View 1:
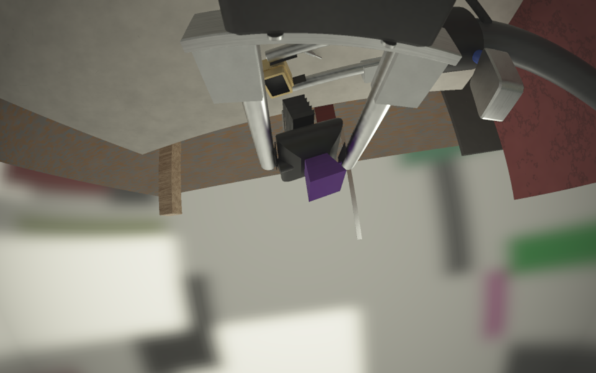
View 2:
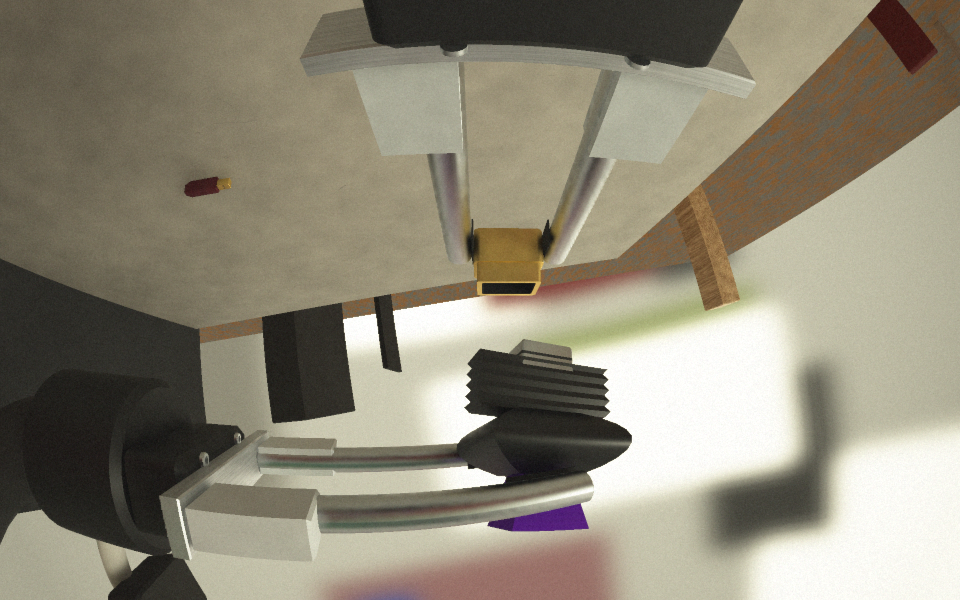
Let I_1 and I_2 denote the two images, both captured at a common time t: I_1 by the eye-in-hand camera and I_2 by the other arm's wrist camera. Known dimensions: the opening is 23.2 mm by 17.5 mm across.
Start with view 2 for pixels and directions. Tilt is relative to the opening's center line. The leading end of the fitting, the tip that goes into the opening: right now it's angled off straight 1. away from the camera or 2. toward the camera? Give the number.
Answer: 1
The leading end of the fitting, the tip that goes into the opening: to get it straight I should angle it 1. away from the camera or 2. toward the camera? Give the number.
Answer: 2
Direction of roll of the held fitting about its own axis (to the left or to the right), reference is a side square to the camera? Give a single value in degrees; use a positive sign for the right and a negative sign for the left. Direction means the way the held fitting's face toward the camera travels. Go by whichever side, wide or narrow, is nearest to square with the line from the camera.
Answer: 26
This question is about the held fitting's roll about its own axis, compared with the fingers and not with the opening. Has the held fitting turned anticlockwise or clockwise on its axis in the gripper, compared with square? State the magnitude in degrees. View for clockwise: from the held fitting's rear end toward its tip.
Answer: anticlockwise, 2°
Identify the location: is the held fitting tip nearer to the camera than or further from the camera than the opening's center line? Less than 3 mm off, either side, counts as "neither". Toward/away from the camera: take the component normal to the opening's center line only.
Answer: nearer
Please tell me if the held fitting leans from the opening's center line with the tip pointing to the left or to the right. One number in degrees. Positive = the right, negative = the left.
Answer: 2
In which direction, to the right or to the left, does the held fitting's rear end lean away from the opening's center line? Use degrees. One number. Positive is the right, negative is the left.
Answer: -2
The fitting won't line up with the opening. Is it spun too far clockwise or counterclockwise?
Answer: It's spun 17° too far clockwise.
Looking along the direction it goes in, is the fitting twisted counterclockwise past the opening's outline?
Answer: No.
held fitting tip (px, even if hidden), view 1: (291, 116)
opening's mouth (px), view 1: (277, 86)
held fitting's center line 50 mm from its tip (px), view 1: (314, 162)
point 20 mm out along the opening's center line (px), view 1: (278, 102)
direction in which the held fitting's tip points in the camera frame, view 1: [-0.35, -0.82, 0.45]
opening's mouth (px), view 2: (507, 288)
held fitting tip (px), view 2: (539, 350)
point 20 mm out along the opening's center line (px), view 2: (508, 332)
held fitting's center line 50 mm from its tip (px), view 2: (538, 472)
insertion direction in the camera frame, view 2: [0.00, -0.97, 0.26]
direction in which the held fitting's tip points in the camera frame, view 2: [0.06, -0.86, 0.51]
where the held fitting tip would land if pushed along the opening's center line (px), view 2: (536, 284)
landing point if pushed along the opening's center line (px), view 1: (288, 92)
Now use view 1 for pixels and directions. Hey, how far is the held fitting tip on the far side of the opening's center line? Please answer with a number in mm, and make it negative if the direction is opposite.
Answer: 10
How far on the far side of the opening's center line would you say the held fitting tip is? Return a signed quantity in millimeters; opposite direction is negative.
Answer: 10
